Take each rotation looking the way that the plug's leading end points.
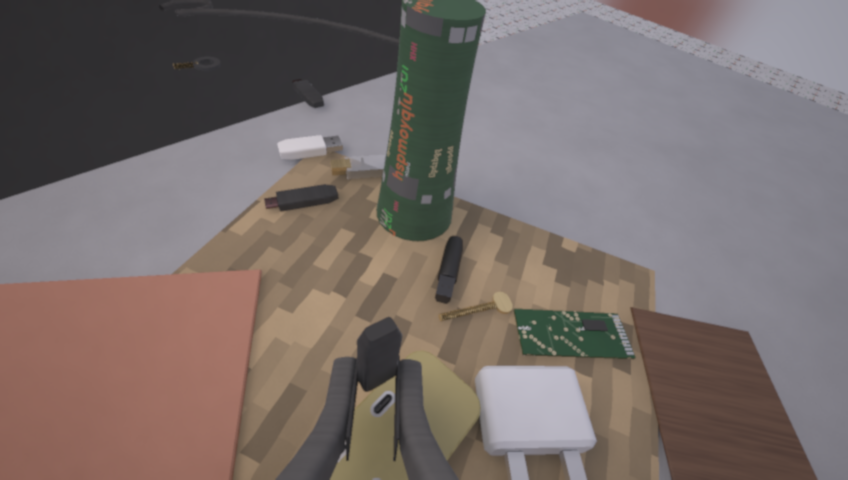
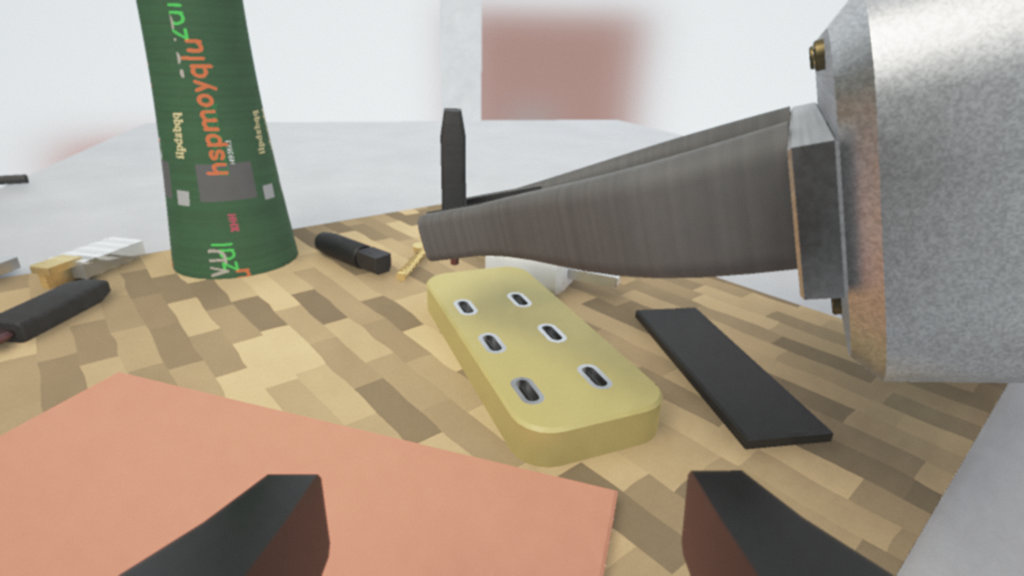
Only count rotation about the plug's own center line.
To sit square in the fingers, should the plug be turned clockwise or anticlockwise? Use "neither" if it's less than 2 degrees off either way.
clockwise

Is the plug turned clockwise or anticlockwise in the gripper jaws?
anticlockwise
